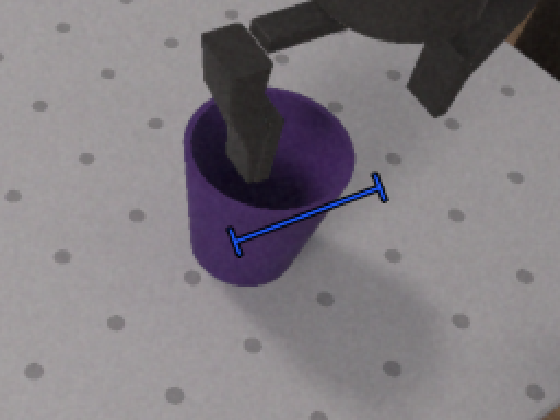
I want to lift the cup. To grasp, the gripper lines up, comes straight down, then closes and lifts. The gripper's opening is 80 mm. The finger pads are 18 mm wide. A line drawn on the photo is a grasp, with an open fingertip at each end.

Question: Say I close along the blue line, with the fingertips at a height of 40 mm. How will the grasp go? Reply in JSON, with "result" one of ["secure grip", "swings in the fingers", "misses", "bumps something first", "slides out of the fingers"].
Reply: {"result": "bumps something first"}
